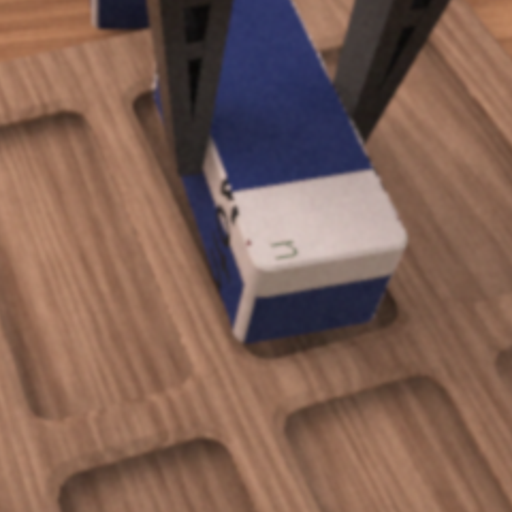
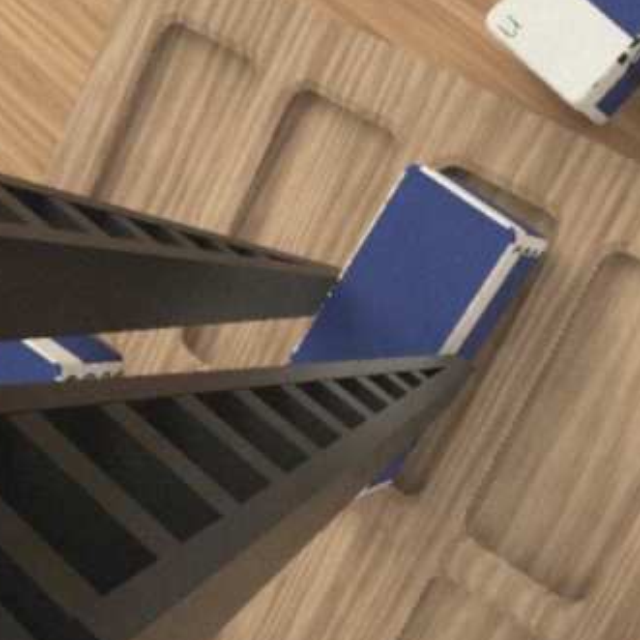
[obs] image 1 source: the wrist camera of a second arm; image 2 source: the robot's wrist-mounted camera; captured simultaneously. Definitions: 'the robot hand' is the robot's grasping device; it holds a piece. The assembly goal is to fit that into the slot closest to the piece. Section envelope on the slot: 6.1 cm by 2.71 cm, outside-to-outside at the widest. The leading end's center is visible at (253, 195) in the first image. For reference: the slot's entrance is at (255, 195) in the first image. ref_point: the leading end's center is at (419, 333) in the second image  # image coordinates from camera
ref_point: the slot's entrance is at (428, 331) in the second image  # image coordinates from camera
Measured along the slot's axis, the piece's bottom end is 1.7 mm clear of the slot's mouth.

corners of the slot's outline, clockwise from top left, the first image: (126, 91), (257, 60), (409, 318), (252, 362)
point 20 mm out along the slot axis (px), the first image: (273, 119)
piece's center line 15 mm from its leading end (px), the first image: (266, 138)
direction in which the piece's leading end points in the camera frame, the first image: [0.02, 0.60, 0.80]
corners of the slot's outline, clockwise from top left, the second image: (441, 157), (565, 221), (415, 504), (305, 431)
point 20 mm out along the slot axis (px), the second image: (389, 334)
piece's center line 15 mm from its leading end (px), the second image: (389, 335)
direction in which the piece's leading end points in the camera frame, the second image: [0.39, 0.01, 0.92]
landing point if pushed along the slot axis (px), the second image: (422, 333)
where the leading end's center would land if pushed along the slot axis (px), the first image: (252, 200)

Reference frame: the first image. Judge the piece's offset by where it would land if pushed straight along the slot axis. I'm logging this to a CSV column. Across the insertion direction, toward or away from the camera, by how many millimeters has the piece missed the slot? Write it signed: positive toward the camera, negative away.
1

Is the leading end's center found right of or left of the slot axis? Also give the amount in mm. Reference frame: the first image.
0 mm

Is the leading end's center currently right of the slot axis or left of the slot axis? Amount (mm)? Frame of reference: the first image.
0 mm

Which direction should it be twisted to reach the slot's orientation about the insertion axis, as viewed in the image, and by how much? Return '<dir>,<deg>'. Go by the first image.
counterclockwise,6

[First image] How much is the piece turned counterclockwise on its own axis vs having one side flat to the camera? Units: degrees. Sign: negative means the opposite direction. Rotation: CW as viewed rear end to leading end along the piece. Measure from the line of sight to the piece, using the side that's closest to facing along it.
27
